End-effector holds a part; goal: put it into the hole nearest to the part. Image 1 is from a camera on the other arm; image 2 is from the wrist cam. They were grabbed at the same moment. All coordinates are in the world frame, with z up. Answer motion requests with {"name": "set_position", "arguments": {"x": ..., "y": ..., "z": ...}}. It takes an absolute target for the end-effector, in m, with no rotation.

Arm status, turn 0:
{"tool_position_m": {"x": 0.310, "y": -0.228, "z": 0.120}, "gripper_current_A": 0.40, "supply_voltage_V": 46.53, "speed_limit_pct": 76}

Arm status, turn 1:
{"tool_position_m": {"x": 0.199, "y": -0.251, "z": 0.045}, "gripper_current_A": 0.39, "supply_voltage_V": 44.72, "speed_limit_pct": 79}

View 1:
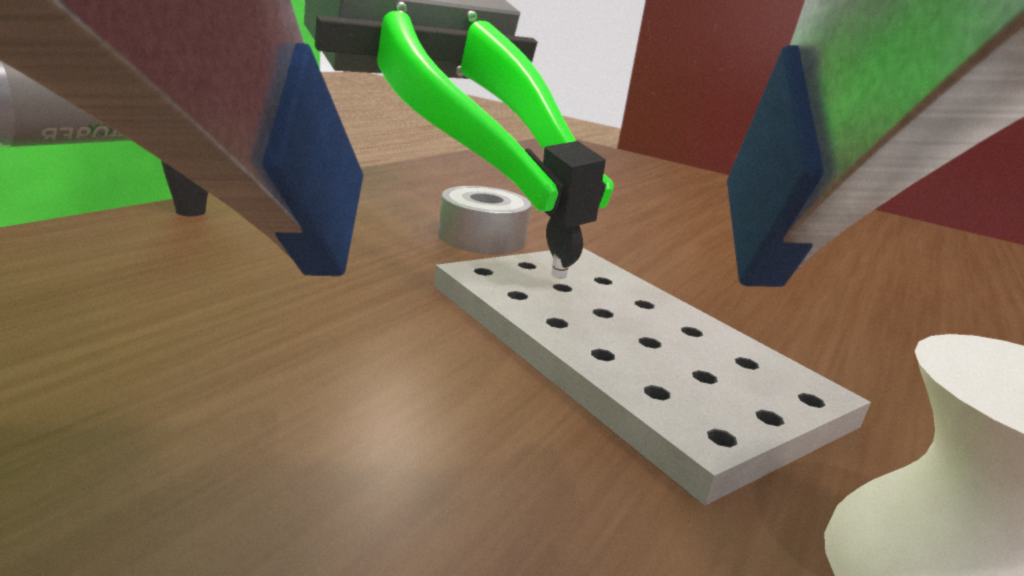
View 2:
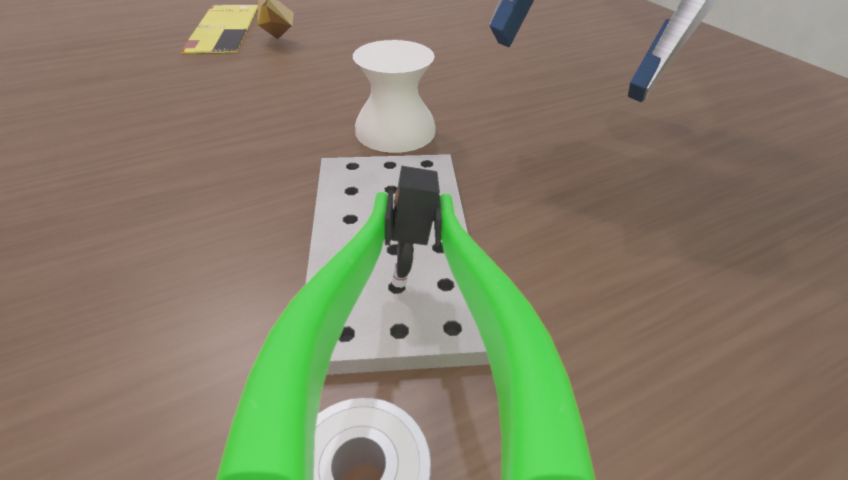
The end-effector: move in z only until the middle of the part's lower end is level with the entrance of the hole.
{"name": "set_position", "arguments": {"x": 0.199, "y": -0.251, "z": 0.040}}
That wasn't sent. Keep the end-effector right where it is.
{"name": "set_position", "arguments": {"x": 0.199, "y": -0.251, "z": 0.045}}
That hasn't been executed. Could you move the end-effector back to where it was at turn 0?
{"name": "set_position", "arguments": {"x": 0.310, "y": -0.228, "z": 0.120}}
